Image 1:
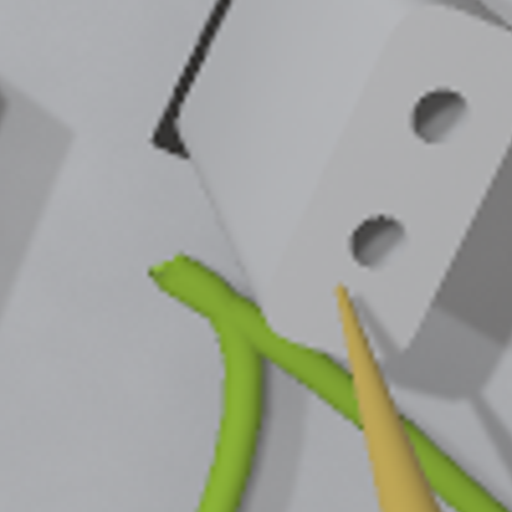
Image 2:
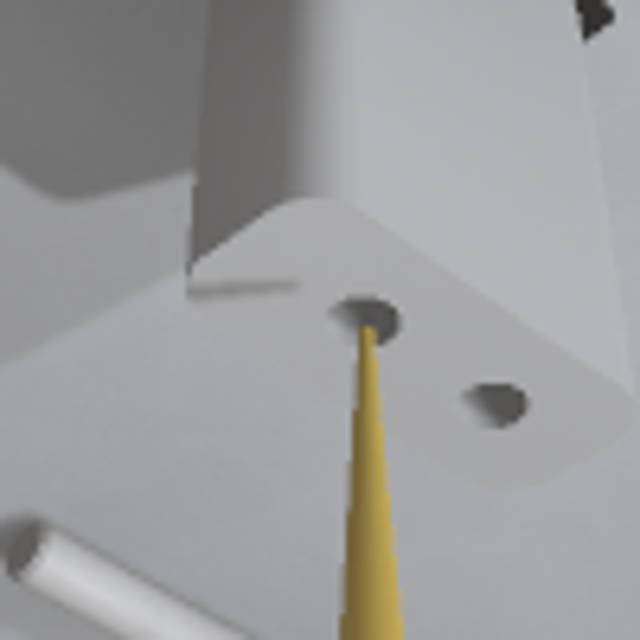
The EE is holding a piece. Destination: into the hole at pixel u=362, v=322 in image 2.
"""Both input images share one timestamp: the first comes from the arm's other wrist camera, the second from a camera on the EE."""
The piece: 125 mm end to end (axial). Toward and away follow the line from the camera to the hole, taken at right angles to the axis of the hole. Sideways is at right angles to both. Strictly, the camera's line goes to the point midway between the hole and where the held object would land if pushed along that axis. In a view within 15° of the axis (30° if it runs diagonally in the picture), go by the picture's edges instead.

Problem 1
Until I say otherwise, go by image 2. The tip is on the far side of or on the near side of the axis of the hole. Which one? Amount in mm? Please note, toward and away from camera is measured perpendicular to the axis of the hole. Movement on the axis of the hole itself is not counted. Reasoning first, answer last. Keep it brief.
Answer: Image 2: tip at [366, 330], hole at [362, 322]
Image 1: tip at [340, 289], hole at [378, 242]
Let g be the gap along the axis, d the offset away from image 2's camera, and s the offset to the right in image 2
s ≈ 0.3 mm
In image 2 it looks 0.7 mm out along the axis: 0.74 g + 0.67 d = 0.7
In image 1 it looks -6.5 mm across the axis (right is positive): 0.98 d + 0.18 s = -6.5
Solving: g = 7.0 mm, d = -6.7 mm
Answer: Near side, 6.7 mm
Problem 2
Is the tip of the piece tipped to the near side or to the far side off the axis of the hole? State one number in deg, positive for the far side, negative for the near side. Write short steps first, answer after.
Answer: Tip at [366, 330]
30 mm back along its center line: [370, 591]
If it were straight, that would be at [372, 623]
The difference has a component of 28.9 px to the near side
At about 7.45 px/mm, that's 28.9 / 7.45 = 3.9 mm
Its rear end leans asin(3.9 / 30) = 7° that way, so its tip points to the far side
Answer: +7
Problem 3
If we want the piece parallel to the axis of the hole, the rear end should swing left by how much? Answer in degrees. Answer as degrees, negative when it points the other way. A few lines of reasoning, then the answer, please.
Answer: Tip at [366, 330]
30 mm back along its center line: [370, 591]
If it were straight, that would be at [372, 623]
The difference has a component of 1.1 px left
At about 13.82 px/mm, that's 1.1 / 13.82 = 0.1 mm
Its rear end leans asin(0.1 / 30) = 0° that way
Answer: 0
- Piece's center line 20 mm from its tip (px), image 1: [369, 384]
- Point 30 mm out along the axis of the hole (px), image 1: [464, 363]
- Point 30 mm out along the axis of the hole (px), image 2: [367, 597]
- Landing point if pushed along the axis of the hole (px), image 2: [365, 271]
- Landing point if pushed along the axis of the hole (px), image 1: [325, 263]
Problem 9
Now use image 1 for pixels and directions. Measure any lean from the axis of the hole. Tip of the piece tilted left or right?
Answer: Right
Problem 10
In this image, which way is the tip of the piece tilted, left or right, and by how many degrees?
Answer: Right, 7 degrees
